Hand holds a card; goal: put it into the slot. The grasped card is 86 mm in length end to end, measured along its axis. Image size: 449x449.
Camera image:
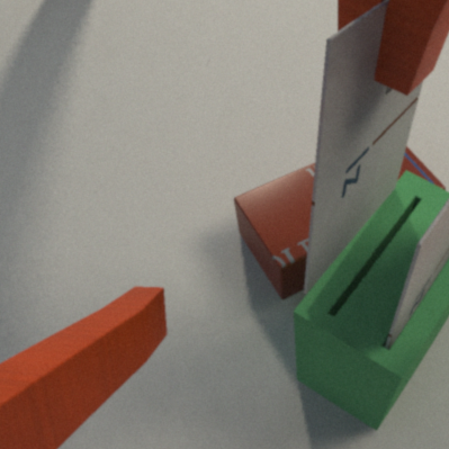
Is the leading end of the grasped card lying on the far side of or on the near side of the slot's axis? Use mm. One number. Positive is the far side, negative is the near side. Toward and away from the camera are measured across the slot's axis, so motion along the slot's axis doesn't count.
3
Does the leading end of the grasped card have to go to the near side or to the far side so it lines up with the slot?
Near side
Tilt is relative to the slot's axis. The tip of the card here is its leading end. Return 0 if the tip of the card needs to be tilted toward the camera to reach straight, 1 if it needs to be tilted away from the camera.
1
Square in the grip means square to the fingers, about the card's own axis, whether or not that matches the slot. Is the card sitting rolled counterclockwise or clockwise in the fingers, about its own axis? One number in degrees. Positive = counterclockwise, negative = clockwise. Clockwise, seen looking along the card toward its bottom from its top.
0.0
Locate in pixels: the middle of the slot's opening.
(378, 251)
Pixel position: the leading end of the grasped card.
(353, 236)
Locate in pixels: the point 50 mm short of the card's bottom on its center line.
(376, 117)
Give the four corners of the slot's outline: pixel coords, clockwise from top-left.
(415, 196), (421, 199), (334, 316), (327, 312)
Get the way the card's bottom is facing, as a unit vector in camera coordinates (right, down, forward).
[-0.07, 0.53, 0.84]
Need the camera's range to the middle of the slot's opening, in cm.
17.0 cm
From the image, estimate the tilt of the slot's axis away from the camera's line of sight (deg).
34.8°
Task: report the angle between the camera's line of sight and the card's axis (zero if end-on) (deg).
37.7°
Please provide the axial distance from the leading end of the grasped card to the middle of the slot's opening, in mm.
1 mm
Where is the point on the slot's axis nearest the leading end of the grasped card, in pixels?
(379, 248)
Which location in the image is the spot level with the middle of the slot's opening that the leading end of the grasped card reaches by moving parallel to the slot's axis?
(353, 238)
